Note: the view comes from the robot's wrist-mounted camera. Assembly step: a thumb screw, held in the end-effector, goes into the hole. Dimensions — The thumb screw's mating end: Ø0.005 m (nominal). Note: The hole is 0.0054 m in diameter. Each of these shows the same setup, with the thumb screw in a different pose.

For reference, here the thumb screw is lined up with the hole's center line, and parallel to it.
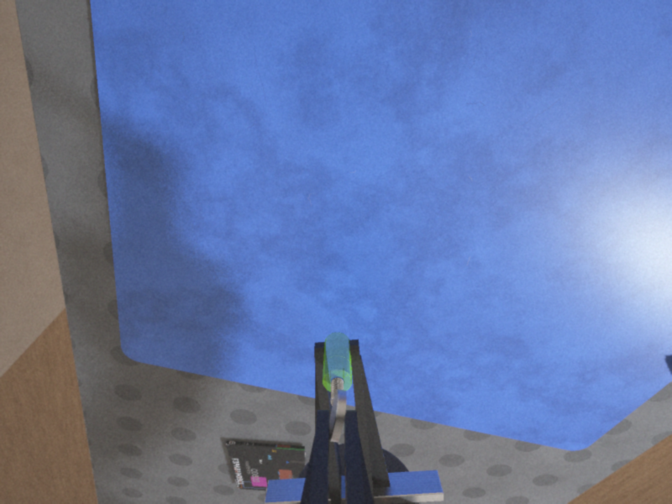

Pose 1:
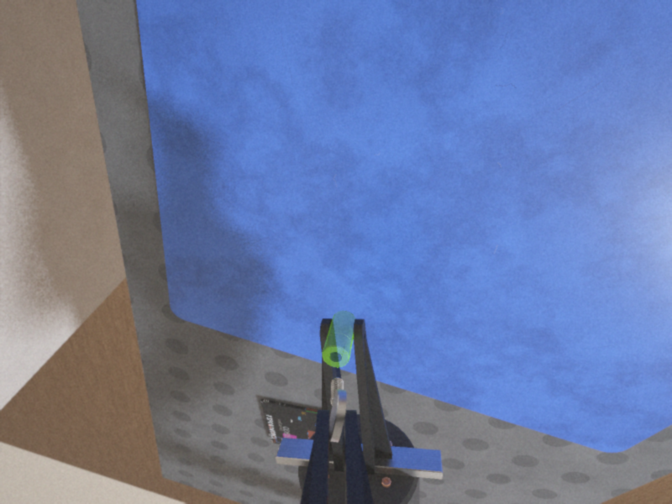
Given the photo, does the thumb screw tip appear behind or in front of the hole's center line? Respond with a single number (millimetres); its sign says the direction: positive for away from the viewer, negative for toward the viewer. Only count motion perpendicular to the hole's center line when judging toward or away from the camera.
1.5
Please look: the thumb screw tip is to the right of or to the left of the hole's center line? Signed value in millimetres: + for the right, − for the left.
3.1

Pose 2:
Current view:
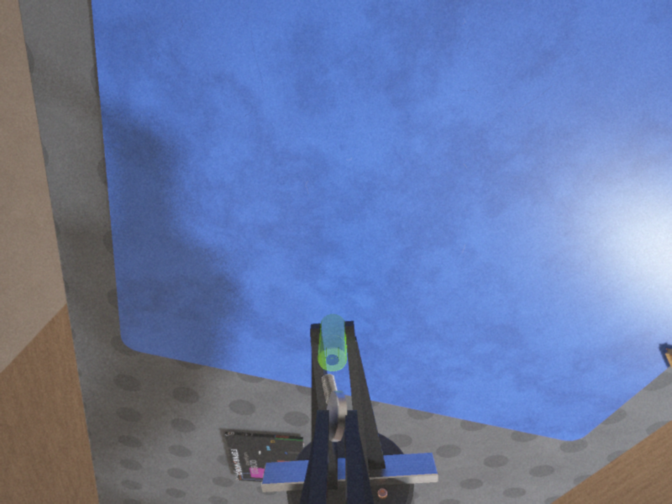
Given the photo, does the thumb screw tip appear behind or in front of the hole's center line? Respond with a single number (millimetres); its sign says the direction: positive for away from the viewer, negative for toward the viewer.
3.6
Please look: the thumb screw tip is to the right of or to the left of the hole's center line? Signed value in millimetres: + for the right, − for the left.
-1.6

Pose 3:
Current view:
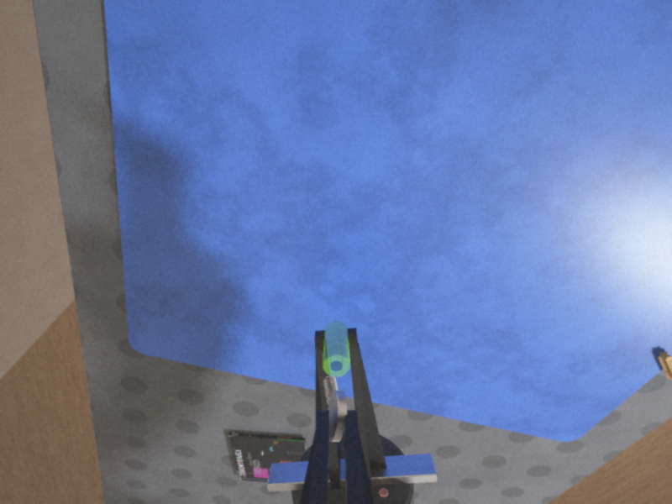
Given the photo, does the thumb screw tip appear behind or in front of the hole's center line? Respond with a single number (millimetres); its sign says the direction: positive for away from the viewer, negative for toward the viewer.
-2.8
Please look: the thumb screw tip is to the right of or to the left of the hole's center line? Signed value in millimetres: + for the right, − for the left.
-2.7

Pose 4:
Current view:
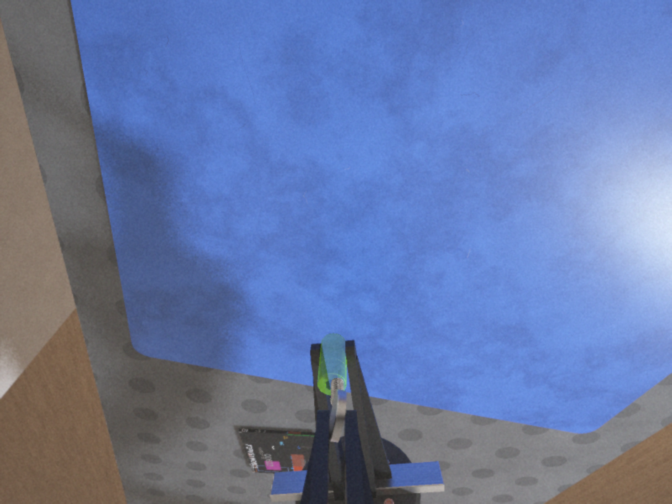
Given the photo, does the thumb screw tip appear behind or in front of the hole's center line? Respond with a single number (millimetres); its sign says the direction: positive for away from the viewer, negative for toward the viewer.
-2.8
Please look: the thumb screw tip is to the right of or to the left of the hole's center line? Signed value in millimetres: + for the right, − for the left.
2.1

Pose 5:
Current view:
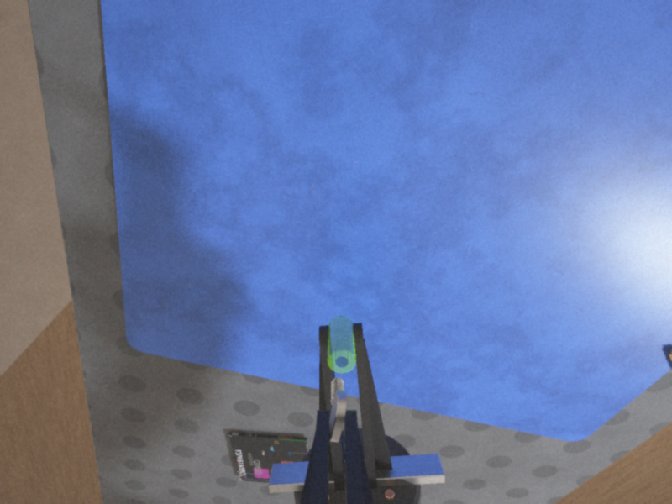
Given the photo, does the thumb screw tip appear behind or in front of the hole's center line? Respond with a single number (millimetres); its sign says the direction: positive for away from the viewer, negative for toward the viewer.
4.6
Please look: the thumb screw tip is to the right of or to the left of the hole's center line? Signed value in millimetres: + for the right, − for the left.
-1.8

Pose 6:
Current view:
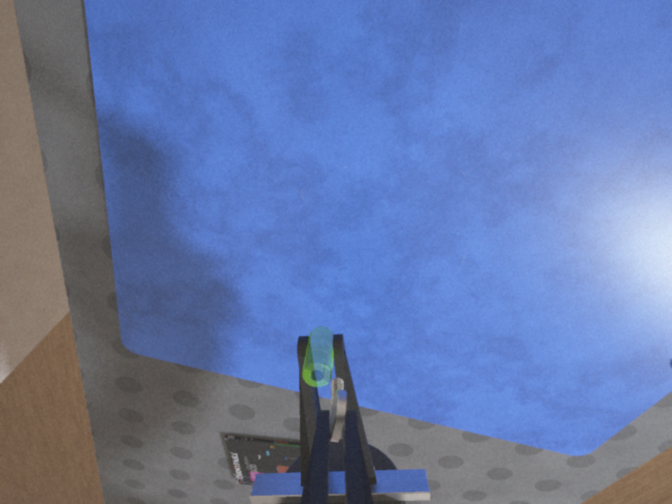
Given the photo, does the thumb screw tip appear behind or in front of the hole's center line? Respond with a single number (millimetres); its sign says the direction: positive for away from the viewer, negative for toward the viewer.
2.1
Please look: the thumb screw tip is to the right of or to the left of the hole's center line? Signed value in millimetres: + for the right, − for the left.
8.3

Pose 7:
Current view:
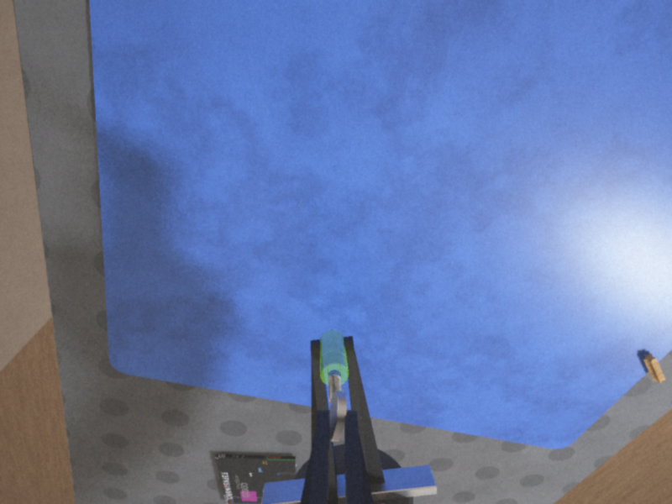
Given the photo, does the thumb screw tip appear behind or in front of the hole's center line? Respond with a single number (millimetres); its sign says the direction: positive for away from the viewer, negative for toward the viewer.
-3.7
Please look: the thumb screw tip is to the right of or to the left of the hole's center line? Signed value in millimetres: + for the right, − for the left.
-0.2
